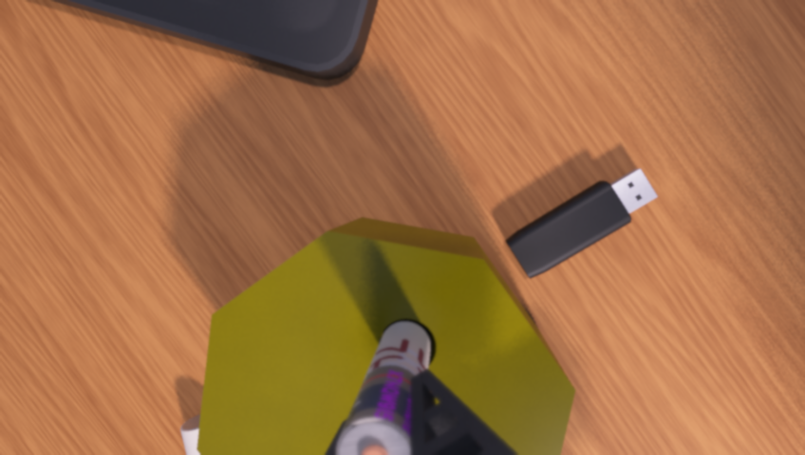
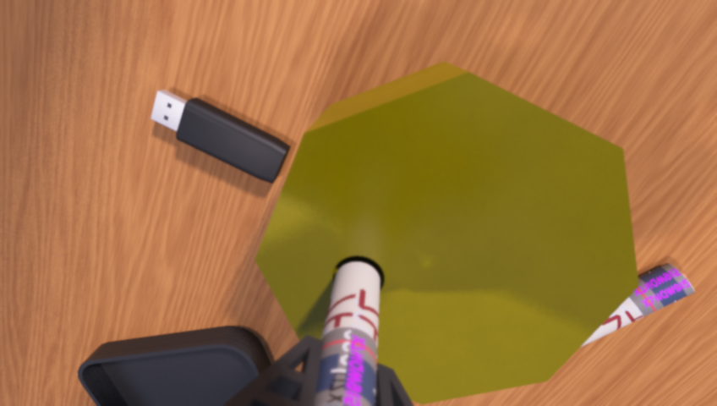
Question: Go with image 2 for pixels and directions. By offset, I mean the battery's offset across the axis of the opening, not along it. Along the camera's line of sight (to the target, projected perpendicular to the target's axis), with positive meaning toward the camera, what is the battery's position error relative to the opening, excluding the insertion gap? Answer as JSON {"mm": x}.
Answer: {"mm": -1}
